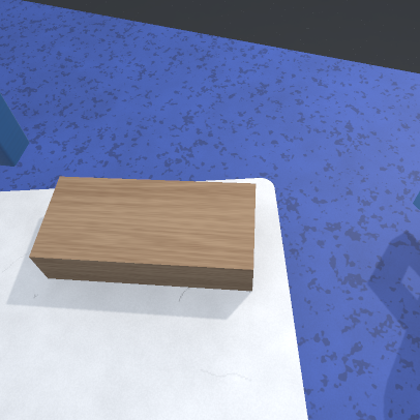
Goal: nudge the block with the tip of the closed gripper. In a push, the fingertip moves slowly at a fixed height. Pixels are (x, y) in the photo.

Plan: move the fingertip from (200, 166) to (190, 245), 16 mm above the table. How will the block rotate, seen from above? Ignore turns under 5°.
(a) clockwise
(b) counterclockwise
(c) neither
a
